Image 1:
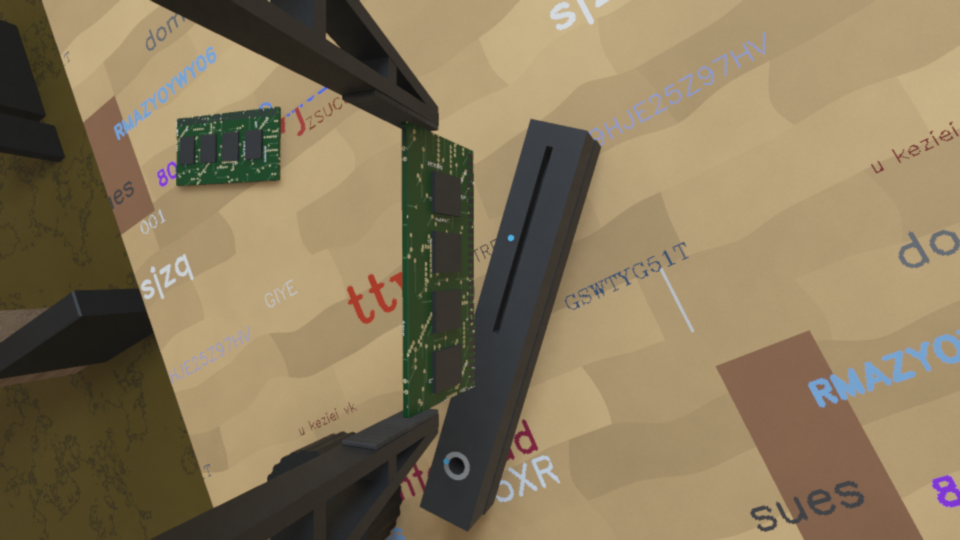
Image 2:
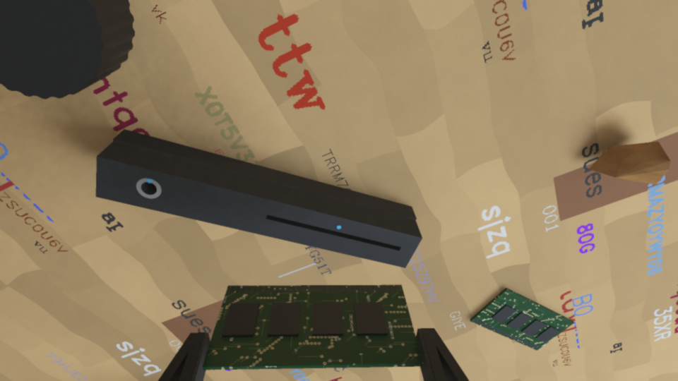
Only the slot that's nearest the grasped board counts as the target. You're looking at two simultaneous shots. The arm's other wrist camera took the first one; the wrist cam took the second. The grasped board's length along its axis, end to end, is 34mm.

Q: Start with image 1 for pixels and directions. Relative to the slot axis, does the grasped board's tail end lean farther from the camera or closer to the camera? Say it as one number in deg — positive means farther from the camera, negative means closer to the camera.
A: +3.3
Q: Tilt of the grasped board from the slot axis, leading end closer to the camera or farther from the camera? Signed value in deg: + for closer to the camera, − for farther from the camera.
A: +3.3
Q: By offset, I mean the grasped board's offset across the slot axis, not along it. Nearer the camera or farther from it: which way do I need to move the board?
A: Nearer the camera.
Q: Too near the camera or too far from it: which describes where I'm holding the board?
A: Too far from it.
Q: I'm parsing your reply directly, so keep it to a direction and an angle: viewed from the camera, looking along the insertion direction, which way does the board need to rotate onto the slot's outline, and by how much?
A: clockwise 17.0°
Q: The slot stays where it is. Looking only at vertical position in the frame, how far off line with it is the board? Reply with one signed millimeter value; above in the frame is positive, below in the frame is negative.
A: -9.5 mm
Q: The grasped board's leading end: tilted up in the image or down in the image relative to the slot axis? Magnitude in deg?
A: Up, 0.9 degrees
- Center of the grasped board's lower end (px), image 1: [471, 268]
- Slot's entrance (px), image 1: [522, 241]
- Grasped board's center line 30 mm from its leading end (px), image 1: [414, 270]
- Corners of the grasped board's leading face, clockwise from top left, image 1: [468, 155], [473, 155], [474, 381], [469, 381]
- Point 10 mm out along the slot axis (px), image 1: [513, 239]
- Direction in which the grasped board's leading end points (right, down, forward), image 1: [0.41, -0.01, 0.91]
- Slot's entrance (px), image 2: [336, 233]
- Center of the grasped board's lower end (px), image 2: [315, 286]
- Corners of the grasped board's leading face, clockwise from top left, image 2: [231, 285], [398, 284], [398, 287], [231, 288]
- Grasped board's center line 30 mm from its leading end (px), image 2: [314, 355]
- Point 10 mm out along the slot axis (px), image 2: [337, 247]
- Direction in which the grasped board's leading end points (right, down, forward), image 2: [-0.04, -0.47, 0.88]
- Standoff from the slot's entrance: 36.2 mm
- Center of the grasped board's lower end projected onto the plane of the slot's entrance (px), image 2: [315, 227]
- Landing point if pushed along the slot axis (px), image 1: [512, 269]
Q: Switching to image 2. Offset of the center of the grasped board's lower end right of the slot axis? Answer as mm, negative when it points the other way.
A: -9.1
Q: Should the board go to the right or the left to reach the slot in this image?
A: The right
